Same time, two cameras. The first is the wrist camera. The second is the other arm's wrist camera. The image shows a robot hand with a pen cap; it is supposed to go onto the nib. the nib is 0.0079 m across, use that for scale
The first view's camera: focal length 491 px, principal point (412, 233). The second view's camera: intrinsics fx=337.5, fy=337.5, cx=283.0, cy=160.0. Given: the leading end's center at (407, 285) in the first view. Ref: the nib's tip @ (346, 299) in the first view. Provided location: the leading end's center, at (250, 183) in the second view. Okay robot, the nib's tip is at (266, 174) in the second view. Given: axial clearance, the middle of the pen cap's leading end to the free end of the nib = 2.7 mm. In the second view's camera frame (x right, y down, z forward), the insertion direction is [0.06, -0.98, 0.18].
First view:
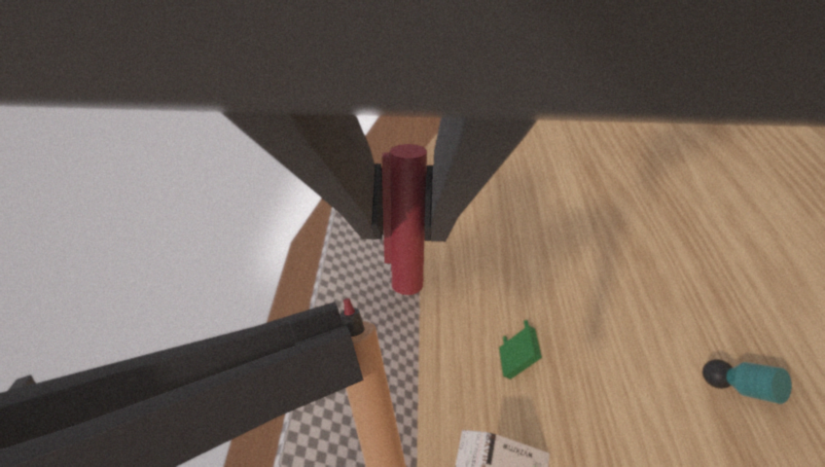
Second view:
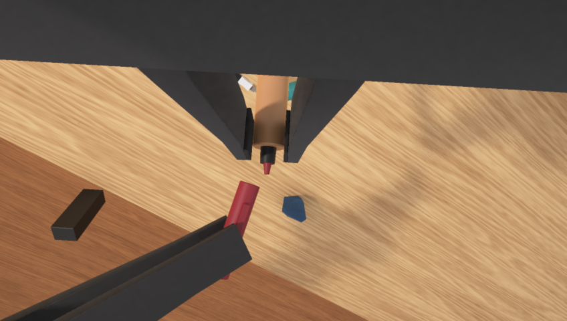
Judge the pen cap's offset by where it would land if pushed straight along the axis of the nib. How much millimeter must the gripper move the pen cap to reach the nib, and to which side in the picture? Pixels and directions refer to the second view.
8.0 mm to the right

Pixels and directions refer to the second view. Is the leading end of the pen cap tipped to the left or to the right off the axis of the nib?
Right

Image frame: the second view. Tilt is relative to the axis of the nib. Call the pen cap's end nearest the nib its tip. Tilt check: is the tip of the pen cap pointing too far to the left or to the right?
right

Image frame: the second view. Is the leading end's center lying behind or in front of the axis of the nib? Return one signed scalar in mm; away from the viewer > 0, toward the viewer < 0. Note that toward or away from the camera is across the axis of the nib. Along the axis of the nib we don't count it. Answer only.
21.3

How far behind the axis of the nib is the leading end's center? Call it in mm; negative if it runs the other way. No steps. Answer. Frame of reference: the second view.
21.3

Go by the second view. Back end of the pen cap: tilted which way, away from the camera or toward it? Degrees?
Away from the camera, 7°
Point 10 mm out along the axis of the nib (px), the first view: (340, 274)
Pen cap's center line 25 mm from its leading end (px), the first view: (407, 224)
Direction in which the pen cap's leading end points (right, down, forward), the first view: [-0.01, 0.85, 0.52]
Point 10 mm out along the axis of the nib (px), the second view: (265, 195)
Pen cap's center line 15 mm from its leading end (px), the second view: (240, 210)
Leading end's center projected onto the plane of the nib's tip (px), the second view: (250, 178)
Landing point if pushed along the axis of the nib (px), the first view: (408, 292)
